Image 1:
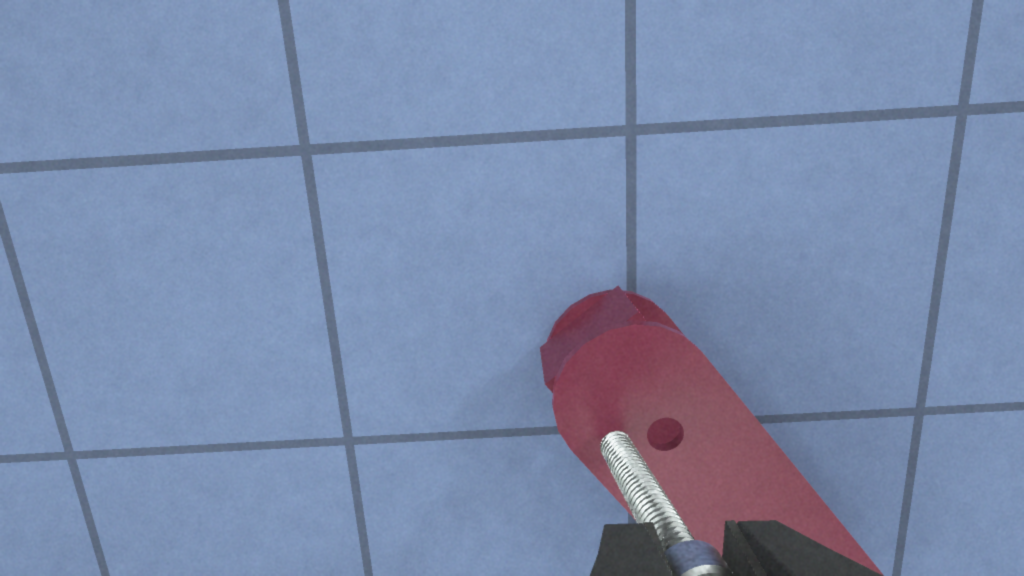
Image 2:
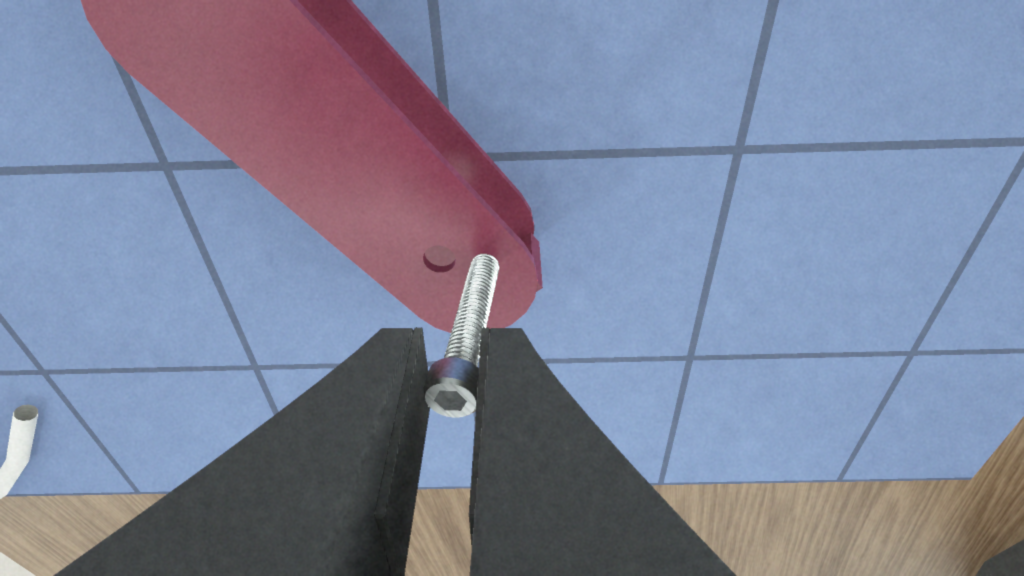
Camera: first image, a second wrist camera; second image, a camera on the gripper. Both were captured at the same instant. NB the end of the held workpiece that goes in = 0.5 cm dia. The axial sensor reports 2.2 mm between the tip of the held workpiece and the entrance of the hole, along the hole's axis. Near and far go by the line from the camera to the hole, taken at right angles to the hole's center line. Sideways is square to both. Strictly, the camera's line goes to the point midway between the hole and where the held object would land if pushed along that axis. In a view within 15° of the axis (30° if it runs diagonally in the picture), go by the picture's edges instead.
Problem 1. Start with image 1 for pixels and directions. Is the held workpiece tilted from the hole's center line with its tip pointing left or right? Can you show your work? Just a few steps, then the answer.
Tip at (615, 444)
20 mm back along its center line: (664, 531)
If it were straight, that would be at (646, 534)
The difference has a component of 18.5 px right
At about 8.49 px/mm, that's 18.5 / 8.49 = 2.2 mm
Its tail end leans asin(2.2 / 20) = 6° that way, so its tip points left
So: Left
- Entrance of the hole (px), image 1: (665, 434)
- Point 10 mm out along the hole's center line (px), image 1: (685, 471)
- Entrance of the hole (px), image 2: (439, 259)
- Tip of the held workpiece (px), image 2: (485, 264)
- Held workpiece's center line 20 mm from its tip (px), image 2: (465, 344)
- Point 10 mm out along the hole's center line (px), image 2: (432, 293)
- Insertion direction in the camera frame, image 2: [0.00, -0.60, 0.80]
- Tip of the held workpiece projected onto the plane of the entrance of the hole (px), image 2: (485, 257)
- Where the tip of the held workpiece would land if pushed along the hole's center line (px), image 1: (612, 437)
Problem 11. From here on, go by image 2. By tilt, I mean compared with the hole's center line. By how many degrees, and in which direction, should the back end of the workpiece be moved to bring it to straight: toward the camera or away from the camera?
2°, toward the camera
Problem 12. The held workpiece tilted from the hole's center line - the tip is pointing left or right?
Right
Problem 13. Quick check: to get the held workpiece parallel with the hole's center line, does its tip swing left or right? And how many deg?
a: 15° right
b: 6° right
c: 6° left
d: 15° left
c
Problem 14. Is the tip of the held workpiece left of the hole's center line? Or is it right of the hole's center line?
Right
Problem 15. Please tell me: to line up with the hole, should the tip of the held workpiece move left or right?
Left
